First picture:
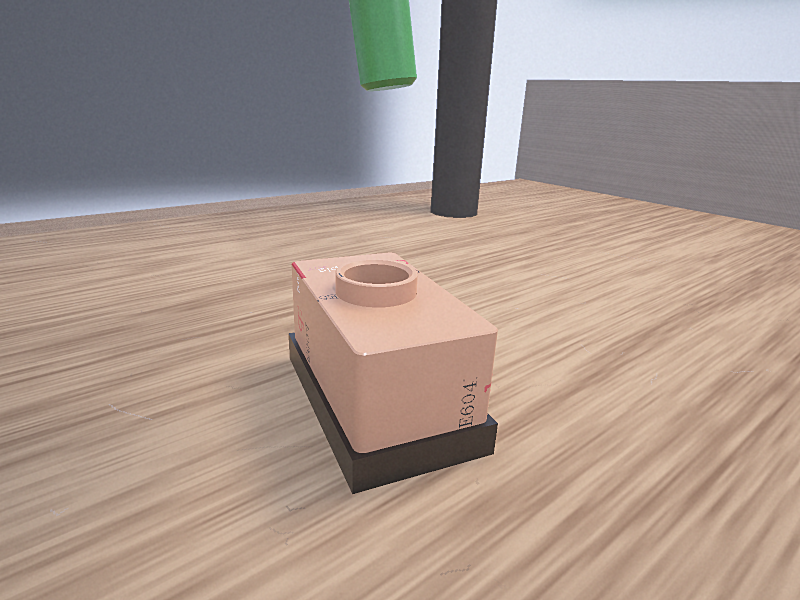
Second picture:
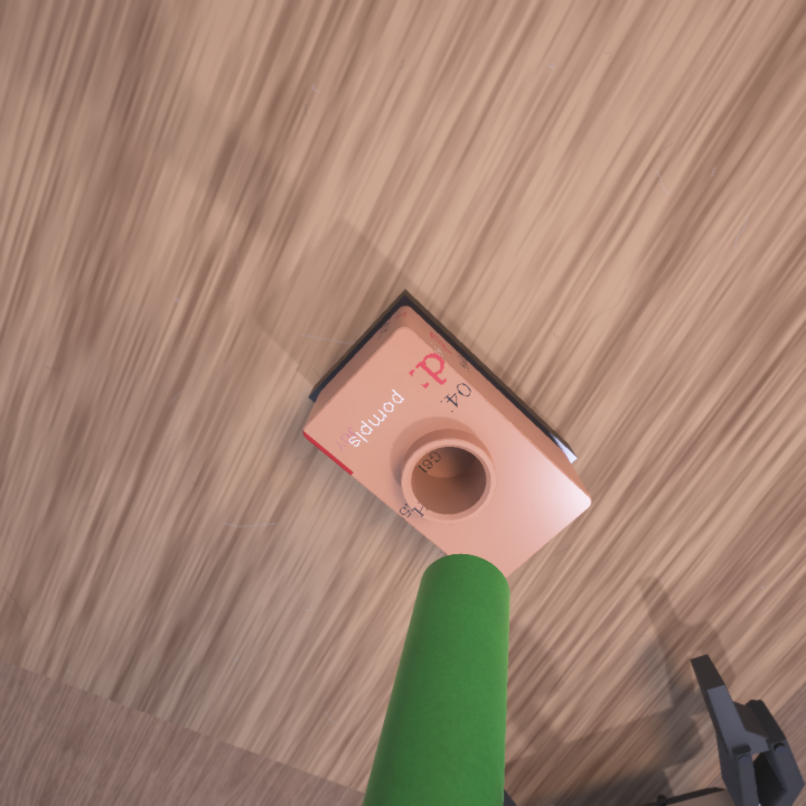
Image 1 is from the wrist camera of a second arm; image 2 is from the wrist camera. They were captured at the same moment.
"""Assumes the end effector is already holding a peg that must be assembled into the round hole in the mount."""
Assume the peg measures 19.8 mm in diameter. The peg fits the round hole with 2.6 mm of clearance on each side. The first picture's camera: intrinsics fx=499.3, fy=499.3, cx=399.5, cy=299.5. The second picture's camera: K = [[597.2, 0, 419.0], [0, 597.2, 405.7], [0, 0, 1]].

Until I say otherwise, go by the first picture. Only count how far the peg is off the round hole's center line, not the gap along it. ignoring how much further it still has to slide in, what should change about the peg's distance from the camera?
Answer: make it closer

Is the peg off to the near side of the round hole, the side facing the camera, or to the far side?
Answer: far

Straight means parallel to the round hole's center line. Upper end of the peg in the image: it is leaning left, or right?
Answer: left

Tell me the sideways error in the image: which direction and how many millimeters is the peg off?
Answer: Right, 3.0 mm

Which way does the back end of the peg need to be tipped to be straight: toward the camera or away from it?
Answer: The back end needs to be tipped toward the camera.

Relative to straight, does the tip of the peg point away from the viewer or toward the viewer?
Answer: toward

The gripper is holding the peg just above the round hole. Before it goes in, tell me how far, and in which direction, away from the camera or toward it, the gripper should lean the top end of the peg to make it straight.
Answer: 4 degrees, toward the camera
